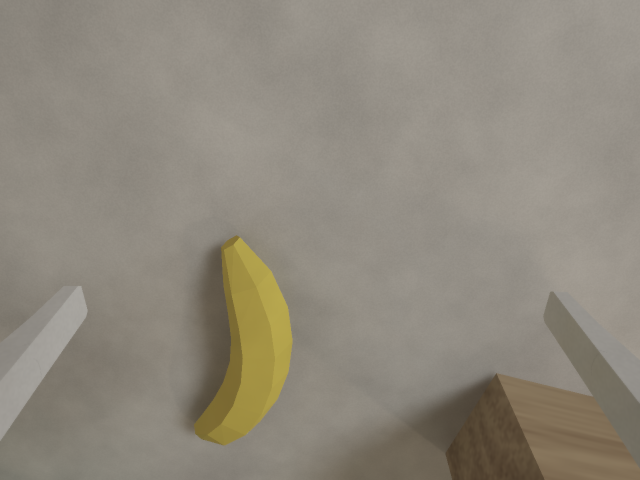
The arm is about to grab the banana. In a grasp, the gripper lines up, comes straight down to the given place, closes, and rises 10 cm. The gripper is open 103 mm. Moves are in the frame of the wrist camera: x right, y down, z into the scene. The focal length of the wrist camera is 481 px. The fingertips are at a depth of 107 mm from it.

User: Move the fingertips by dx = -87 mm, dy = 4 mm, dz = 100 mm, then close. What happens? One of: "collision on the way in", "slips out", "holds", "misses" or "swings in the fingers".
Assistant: collision on the way in

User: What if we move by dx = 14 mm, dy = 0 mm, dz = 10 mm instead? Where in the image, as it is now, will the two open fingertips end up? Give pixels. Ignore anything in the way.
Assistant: (162, 293) and (585, 298)

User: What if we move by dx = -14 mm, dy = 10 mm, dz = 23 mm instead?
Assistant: (74, 325) and (454, 329)
